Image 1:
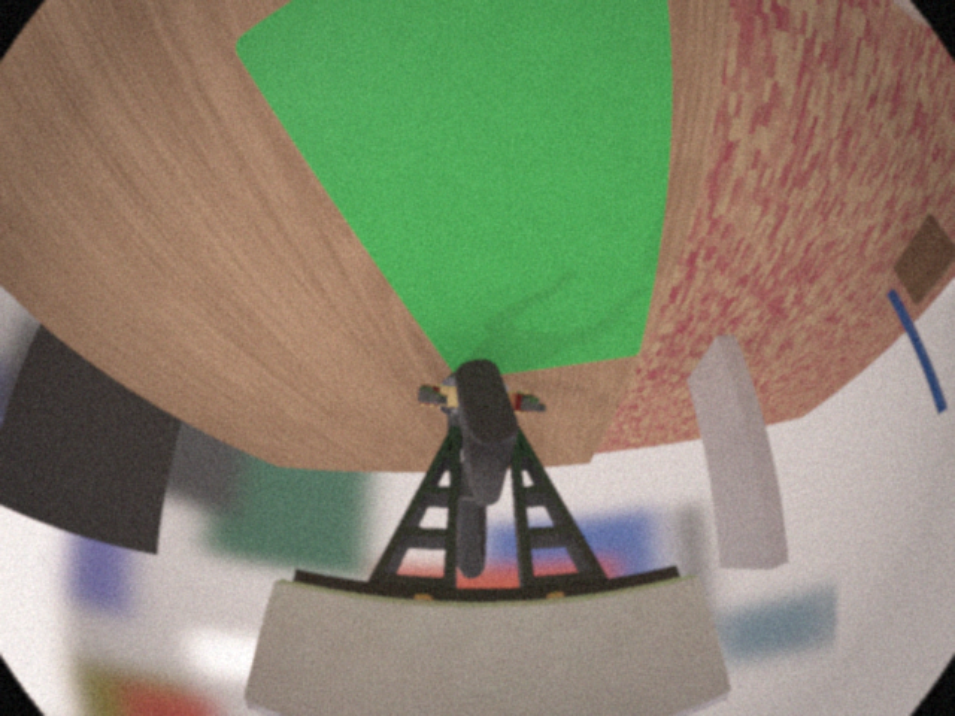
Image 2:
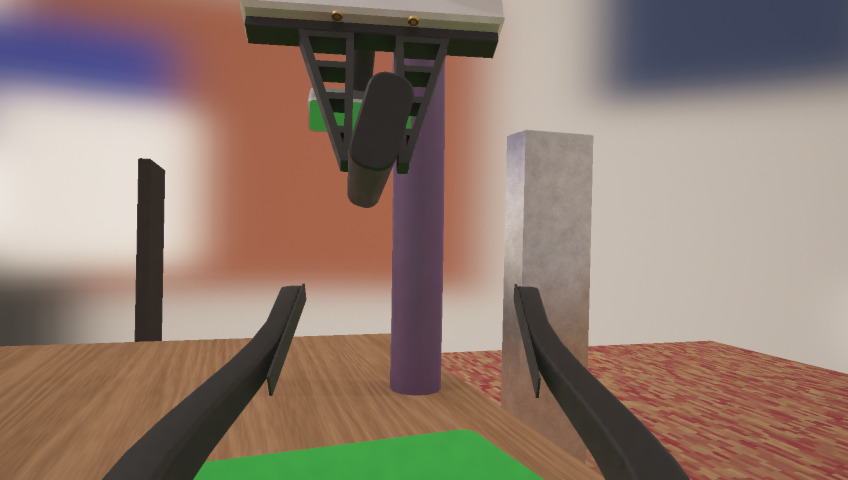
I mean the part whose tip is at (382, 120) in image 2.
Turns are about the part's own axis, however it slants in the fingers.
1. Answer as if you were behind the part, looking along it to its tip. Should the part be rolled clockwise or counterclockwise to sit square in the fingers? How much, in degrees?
Clockwise, 15 deg
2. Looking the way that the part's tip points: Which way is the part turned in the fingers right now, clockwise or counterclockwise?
Counterclockwise
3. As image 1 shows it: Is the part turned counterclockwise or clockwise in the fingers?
Counterclockwise
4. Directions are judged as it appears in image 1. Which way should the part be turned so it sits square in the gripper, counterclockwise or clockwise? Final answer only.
Clockwise
